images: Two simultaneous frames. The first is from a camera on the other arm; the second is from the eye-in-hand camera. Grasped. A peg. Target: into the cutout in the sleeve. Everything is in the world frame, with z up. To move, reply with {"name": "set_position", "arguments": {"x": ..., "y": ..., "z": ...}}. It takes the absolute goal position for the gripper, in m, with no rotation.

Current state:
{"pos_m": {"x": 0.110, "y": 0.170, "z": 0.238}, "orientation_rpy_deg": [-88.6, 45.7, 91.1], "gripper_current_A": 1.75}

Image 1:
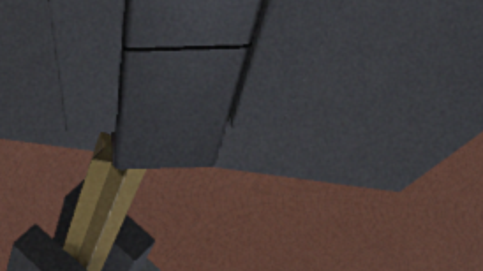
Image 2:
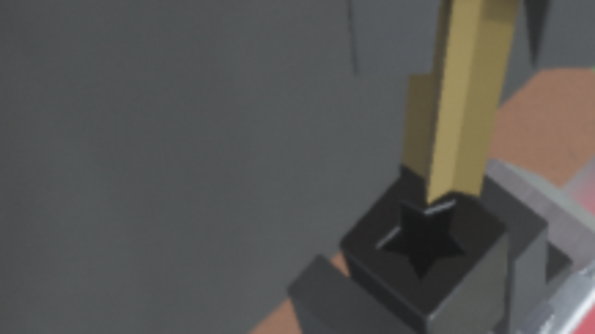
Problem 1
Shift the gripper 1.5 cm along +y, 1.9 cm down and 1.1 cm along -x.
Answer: {"name": "set_position", "arguments": {"x": 0.099, "y": 0.185, "z": 0.219}}
